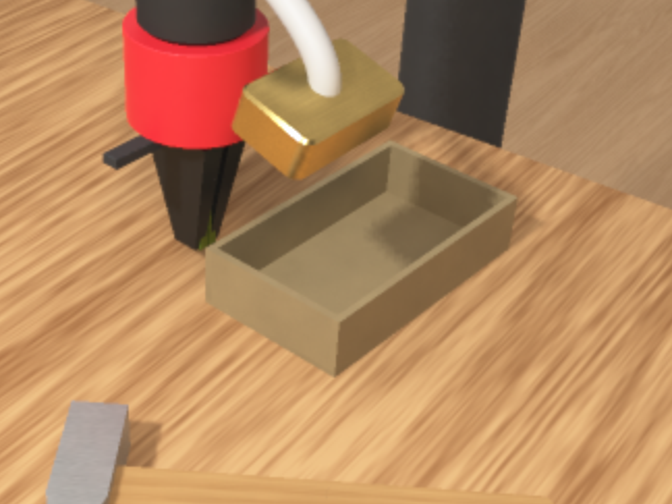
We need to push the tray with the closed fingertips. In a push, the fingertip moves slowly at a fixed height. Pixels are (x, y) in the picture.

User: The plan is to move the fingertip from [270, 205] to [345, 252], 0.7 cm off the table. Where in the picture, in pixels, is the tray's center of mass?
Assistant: [363, 257]

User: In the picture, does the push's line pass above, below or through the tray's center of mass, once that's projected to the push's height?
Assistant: Through it

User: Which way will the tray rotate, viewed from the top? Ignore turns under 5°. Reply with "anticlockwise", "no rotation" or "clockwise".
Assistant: no rotation
